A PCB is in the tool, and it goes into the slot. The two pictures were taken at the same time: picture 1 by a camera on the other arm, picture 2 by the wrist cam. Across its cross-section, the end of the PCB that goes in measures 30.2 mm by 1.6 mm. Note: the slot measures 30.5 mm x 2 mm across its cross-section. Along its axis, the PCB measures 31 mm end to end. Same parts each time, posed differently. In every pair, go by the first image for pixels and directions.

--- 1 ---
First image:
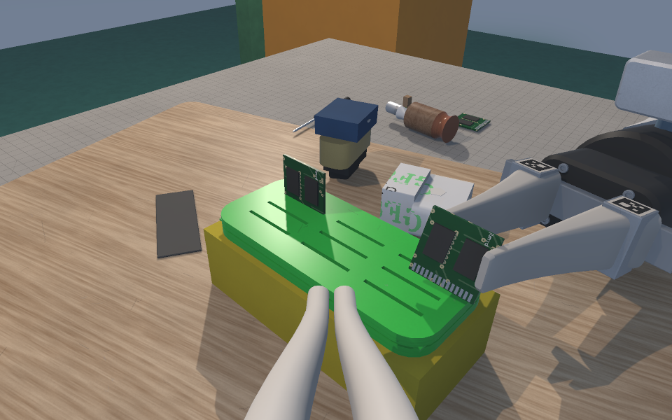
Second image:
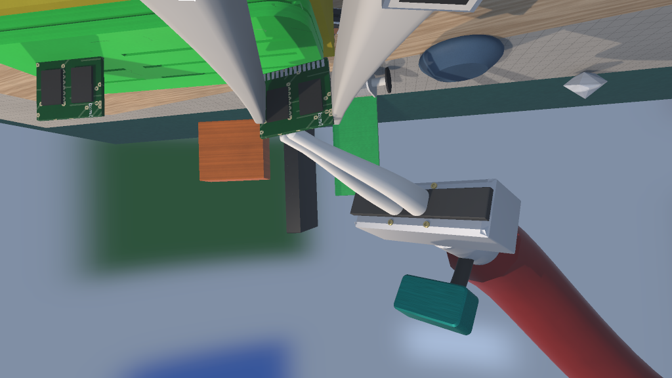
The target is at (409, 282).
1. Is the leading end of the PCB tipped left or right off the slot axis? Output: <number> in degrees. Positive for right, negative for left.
-12
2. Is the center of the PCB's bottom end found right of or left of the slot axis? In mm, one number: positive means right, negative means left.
12.7

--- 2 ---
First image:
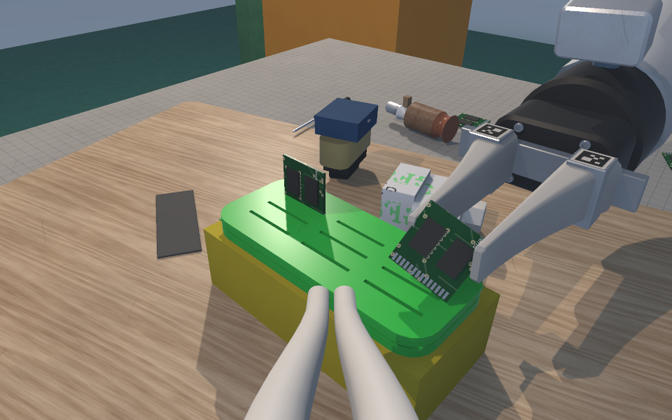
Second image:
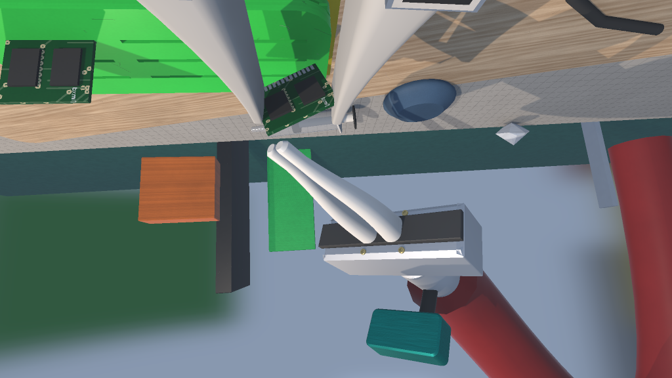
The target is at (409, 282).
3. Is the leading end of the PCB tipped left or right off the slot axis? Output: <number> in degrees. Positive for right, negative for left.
-28
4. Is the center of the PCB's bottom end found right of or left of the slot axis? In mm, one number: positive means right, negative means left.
2.9
